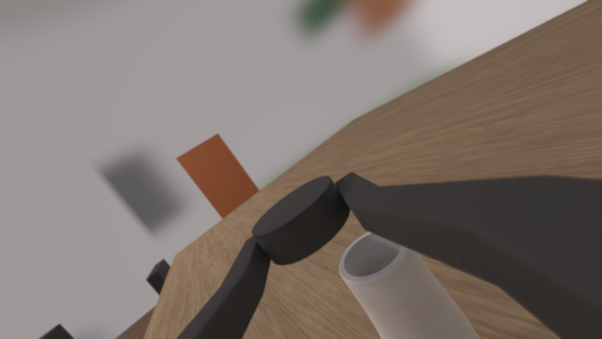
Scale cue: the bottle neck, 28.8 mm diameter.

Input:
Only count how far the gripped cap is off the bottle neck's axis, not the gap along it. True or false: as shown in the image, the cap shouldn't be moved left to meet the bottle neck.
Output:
True
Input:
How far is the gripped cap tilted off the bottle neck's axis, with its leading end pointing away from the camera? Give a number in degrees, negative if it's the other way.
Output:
0.0
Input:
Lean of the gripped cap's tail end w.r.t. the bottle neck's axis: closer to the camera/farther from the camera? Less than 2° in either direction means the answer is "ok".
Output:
ok
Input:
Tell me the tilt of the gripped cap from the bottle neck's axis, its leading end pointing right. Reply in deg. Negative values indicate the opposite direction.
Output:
0.0
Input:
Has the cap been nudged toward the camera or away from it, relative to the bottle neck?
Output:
Away from it
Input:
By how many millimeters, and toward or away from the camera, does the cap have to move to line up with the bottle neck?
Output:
3.6 mm toward the camera.
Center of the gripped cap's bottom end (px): [310, 230]
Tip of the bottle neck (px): [371, 251]
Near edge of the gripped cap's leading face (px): [318, 250]
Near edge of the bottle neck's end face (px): [388, 270]
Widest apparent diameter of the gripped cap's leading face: 95 px
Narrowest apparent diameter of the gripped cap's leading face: 35 px
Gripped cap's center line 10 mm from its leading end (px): [295, 209]
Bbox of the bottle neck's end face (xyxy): [339, 227, 406, 281]
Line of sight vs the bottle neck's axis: 58.0°
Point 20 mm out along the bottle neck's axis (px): [342, 209]
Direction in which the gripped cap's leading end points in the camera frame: [0.56, 0.82, 0.14]
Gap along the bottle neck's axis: 18.9 mm
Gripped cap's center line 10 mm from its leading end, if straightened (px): [295, 209]
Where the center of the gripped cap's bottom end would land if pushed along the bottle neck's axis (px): [337, 269]
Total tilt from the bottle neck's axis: 0.0°
